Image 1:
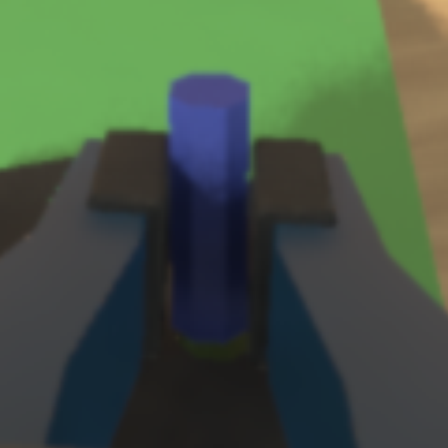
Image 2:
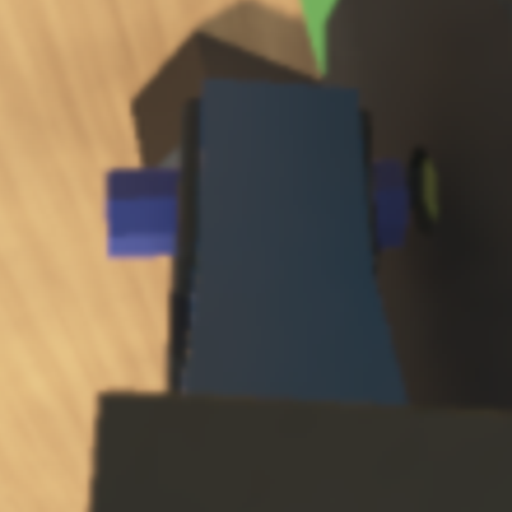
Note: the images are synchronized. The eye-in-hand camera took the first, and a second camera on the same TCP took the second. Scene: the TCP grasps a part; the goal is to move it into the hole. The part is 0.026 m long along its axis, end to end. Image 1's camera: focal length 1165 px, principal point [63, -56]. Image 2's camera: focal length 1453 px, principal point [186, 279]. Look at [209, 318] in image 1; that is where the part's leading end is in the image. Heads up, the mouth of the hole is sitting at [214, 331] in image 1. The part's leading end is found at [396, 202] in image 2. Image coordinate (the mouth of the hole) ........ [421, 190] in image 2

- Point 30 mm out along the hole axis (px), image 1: [223, 85]
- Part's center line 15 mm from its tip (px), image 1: [209, 191]
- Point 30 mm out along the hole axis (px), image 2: [91, 221]
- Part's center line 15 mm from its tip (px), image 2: [231, 208]
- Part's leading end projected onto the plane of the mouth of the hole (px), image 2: [422, 200]
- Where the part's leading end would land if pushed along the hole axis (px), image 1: [209, 335]
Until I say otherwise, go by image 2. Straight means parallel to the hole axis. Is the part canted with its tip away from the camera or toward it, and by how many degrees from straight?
Tip toward the camera, 4°
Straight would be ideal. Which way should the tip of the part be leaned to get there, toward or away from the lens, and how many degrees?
Away from the lens, 4°
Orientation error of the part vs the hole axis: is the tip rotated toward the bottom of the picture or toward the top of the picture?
Down
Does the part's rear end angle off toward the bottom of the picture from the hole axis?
No
